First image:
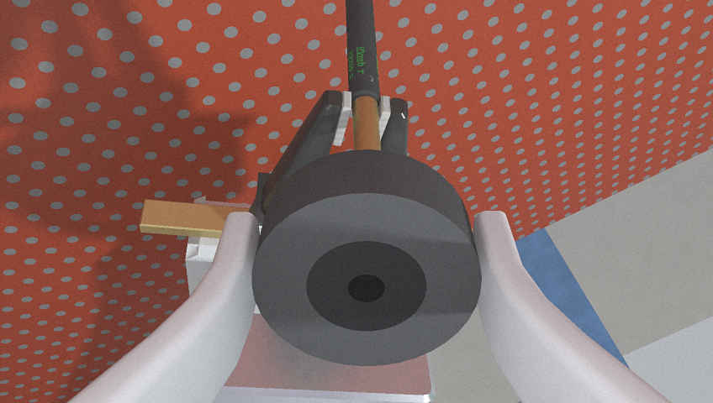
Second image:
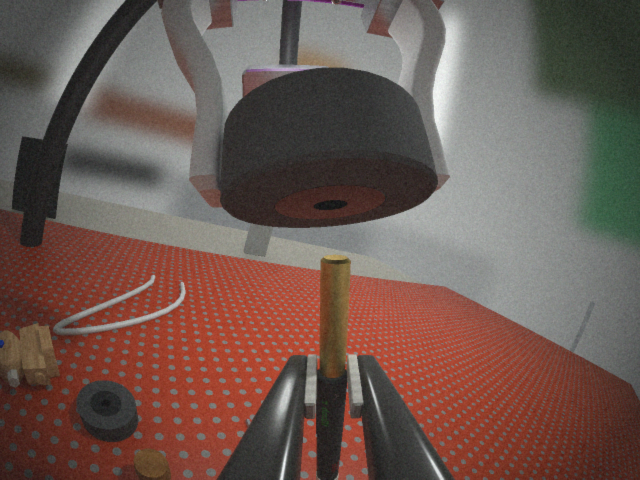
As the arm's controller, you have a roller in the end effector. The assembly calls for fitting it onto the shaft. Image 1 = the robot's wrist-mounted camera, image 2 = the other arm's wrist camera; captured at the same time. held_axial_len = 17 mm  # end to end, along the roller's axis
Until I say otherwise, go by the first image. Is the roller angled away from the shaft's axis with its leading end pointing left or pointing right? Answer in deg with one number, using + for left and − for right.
-1
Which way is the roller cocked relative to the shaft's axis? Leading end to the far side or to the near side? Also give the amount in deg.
far side, 19°
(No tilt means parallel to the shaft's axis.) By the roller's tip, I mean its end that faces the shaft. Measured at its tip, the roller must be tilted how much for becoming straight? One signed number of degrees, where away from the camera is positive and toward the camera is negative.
-19°
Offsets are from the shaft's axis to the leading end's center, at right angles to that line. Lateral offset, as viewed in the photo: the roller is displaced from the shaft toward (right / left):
Left
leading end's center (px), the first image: [366, 237]
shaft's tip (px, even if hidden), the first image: [369, 197]
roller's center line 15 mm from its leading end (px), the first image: [366, 283]
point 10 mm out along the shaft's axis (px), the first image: [371, 233]
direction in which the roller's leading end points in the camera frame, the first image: [0.01, -0.56, 0.83]
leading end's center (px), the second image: [330, 205]
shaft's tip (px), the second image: [335, 257]
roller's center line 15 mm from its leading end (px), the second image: [324, 143]
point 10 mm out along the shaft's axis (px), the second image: [336, 211]
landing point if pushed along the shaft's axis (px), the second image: [329, 257]
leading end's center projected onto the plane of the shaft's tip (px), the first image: [364, 197]
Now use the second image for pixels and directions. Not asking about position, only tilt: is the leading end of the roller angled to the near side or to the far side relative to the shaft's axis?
near side
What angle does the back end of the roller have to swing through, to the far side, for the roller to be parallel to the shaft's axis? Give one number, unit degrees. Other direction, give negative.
-18
